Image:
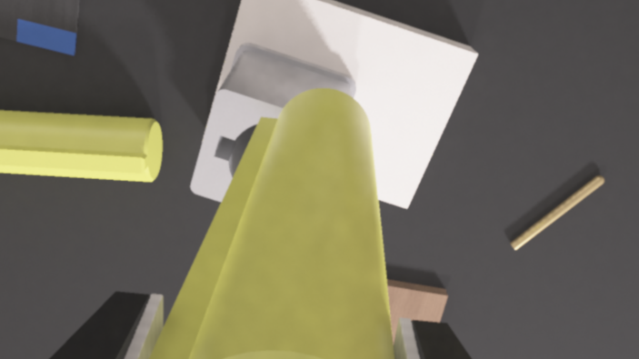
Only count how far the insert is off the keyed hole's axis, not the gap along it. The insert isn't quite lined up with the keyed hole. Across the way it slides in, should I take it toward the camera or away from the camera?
away

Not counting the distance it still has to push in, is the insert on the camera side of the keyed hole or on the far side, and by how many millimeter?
On the camera side, 17.0 mm.

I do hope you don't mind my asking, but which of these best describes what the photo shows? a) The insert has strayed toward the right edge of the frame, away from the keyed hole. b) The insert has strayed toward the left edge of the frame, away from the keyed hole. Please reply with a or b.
a

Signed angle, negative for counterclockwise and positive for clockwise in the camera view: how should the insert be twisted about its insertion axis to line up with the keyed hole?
13.3°

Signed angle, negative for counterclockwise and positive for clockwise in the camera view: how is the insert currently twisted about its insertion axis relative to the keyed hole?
-13.3°

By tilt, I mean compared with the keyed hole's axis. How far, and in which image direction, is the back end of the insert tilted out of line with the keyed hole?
1.9° to the left

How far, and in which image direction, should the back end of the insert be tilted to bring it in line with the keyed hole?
1.9° to the right
